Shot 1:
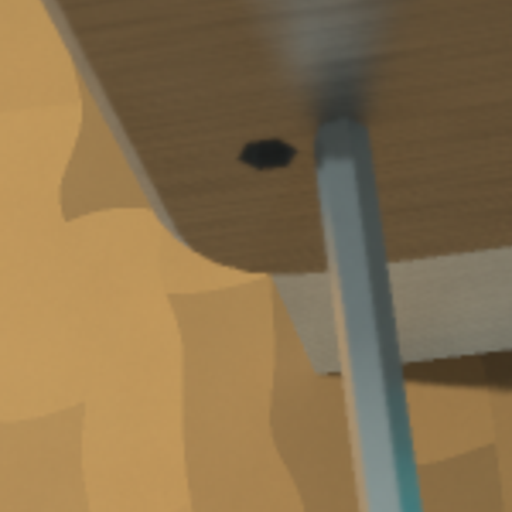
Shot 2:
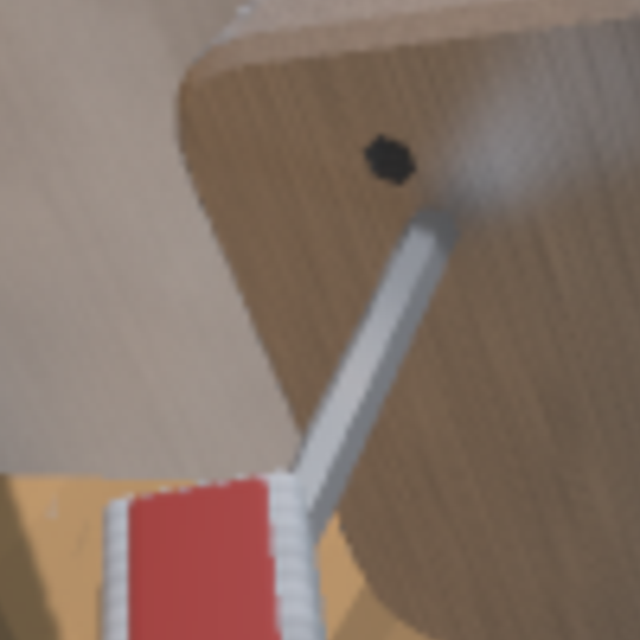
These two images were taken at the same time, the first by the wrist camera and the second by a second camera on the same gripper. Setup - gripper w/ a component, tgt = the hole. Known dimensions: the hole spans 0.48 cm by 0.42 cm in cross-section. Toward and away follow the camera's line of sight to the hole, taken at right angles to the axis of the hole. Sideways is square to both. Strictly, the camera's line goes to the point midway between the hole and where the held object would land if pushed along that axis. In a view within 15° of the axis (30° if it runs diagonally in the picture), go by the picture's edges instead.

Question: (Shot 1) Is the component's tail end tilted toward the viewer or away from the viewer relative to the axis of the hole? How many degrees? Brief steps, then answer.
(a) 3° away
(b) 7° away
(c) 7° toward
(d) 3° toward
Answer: If it were straight, the component would be seen about 58° from end-on
It's seen about 51° from end-on
Its tail end leans 58 - 51 = 7° toward the viewer, so its tip points away from the viewer
Answer: c
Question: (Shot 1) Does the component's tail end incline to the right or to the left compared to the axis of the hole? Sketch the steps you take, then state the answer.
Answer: Tip at [340, 133]
30 mm back along its center line: [385, 475]
If it were straight, that would be at [363, 503]
The difference has a component of 22.9 px to the right
At about 14.35 px/mm, that's 22.9 / 14.35 = 1.6 mm
Its tail end leans asin(1.6 / 30) = 3° that way, so its tip points to the left
Answer: Right
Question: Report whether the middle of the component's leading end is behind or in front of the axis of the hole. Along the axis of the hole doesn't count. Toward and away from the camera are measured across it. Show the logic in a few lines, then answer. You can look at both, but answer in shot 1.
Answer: Shot 1: tip at [340, 133], hole at [267, 154]
Shot 2: tip at [434, 226], hole at [389, 160]
Let g be the gap along the axis, d the offset away from shot 1's camera, and s the offset to the right in shot 1
s ≈ 5.6 mm
In shot 1 it looks -1.3 mm out along the axis: 0.86 g + 0.52 d - 0.01 s = -1.3
In shot 2 it looks 6.0 mm across the axis (right is positive): -0.74 d + 0.67 s = 6.0
Solving: g = 0.4 mm, d = -3.0 mm
Answer: In front
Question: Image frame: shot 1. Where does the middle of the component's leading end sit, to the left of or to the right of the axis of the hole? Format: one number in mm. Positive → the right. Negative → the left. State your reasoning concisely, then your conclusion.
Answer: Tip at [340, 133], hole at [267, 154]
Gap along the axis ≈ 0.4 mm
Pushed straight in, it lands at [339, 128]
Its miss has a component of 73.4 px to the right
Scale that way ≈ 13.16 px/mm
Offset = 73.4 / 13.16 = 5.6 mm
Answer: 5.6
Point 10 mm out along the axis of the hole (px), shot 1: [273, 270]
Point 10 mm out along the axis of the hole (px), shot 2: [332, 231]
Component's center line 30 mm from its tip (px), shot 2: [313, 485]
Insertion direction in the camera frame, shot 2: [0.51, -0.66, 0.56]
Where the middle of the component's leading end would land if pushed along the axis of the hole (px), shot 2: [436, 223]
